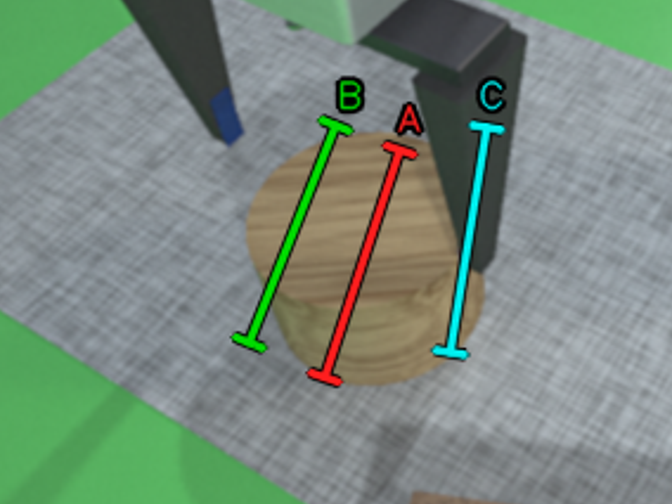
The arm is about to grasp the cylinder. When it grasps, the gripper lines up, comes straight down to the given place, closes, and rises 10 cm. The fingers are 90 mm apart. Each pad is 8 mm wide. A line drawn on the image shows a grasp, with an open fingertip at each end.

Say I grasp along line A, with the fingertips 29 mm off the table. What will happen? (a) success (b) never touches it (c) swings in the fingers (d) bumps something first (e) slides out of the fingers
a
